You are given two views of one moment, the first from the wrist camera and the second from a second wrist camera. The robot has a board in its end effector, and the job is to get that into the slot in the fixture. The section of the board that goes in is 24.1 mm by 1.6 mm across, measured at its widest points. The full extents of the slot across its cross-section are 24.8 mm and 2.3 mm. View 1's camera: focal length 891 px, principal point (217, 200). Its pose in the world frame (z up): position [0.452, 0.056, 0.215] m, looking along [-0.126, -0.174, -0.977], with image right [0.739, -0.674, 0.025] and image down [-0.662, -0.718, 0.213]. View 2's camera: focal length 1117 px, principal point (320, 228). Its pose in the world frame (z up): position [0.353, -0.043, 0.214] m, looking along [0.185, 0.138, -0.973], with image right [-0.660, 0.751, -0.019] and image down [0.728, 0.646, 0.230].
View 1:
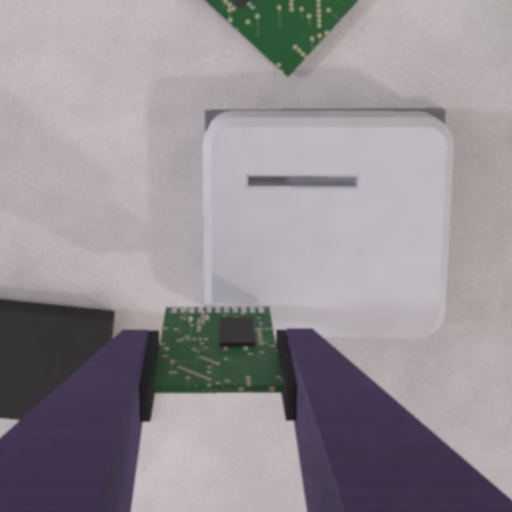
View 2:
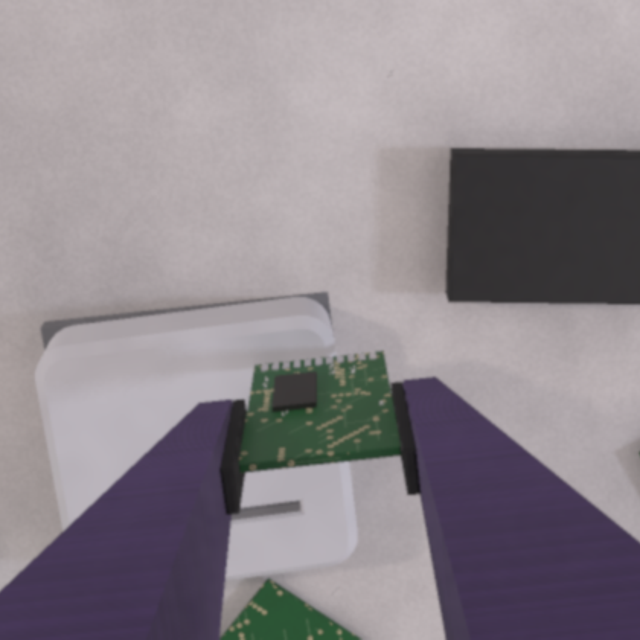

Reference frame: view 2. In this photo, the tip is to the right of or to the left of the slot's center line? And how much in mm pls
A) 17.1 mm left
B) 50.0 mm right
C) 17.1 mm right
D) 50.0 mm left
C
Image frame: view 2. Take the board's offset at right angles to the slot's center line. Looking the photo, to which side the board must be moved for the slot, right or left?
Left
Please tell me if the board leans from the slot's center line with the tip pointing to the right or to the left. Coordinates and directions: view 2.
right
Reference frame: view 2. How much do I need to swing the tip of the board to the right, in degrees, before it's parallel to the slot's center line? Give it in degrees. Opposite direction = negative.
-3
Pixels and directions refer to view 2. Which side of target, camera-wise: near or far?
Near.
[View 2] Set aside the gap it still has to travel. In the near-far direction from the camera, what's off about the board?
It's too near the camera.
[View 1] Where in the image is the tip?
(217, 310)
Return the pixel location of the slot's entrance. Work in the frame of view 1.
(302, 181)
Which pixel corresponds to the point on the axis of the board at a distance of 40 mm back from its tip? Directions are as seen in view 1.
(217, 381)
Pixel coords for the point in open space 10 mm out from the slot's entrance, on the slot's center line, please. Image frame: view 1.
(304, 190)
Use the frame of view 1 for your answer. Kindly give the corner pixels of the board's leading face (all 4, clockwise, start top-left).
(165, 307), (269, 306), (269, 312), (165, 313)
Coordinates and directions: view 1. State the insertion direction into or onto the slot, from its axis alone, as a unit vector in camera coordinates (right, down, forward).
[0.05, -0.21, 0.98]
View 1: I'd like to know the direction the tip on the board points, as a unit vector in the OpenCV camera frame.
[0.00, -0.22, 0.98]
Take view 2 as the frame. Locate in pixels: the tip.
(319, 361)
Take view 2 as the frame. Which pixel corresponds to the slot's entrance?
(237, 515)
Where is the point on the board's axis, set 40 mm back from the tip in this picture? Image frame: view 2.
(320, 450)
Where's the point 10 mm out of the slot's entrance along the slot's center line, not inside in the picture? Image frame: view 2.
(236, 541)
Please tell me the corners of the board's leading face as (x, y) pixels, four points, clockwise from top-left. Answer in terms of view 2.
(254, 364), (383, 350), (384, 358), (255, 372)
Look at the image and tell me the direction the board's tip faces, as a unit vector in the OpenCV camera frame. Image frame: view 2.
[0.00, -0.22, 0.98]
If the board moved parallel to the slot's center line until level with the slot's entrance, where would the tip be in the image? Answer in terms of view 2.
(318, 356)
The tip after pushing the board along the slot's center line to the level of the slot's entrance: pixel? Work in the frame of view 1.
(218, 306)
